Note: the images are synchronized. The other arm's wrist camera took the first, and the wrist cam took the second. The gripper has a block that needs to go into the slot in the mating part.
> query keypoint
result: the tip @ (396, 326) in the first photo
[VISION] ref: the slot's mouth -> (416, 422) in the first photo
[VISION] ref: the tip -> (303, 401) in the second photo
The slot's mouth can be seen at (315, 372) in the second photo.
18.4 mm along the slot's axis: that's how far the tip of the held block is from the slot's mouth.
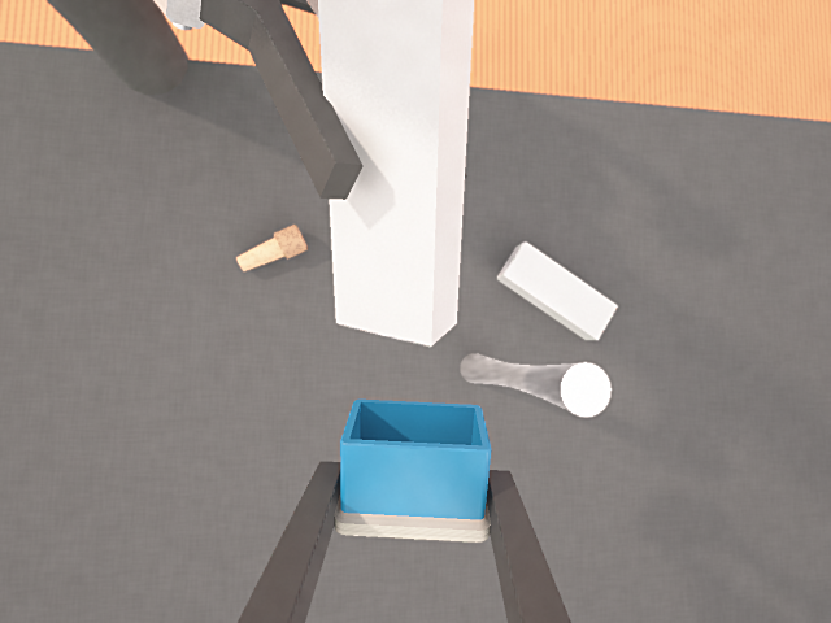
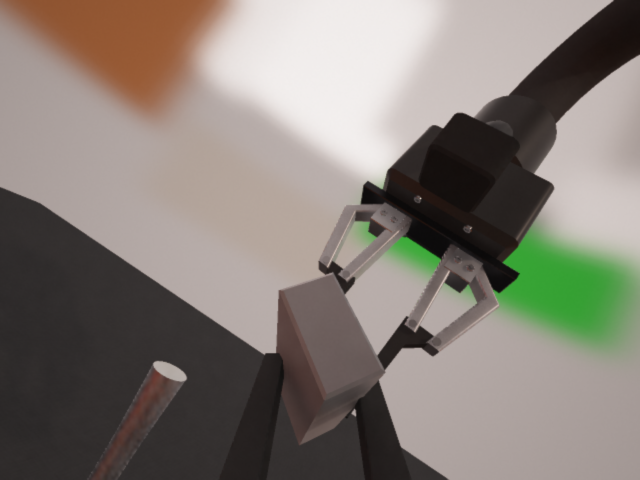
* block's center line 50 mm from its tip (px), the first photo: (396, 112)
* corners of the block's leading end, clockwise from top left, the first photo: (341, 325), (369, 309), (452, 327), (429, 347)
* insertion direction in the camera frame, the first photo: [-0.04, 0.96, 0.28]
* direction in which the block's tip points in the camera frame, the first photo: [-0.01, 0.93, 0.37]
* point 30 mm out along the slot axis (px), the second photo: (317, 354)
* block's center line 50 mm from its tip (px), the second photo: (317, 363)
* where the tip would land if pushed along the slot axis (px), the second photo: (303, 408)
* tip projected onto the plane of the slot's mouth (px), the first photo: (394, 391)
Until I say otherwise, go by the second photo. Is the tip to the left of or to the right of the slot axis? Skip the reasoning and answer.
left
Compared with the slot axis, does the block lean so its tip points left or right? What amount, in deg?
left, 4.5 degrees
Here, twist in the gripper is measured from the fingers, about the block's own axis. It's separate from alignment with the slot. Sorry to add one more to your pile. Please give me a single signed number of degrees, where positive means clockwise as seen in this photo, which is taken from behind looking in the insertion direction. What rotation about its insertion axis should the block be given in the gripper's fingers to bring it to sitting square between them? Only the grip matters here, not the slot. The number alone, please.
24.8
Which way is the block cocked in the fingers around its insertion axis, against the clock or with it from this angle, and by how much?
Against the clock, 24.8°
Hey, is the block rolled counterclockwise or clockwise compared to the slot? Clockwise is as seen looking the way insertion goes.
clockwise
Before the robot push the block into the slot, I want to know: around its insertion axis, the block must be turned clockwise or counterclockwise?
Counterclockwise
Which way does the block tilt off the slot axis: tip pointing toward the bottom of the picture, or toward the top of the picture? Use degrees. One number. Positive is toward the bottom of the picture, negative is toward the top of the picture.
3.3
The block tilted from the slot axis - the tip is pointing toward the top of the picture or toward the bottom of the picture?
down
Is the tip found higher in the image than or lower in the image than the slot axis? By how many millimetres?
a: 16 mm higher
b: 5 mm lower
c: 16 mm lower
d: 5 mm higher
c
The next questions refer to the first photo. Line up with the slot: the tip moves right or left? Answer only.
right
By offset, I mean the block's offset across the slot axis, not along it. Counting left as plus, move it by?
-6 mm
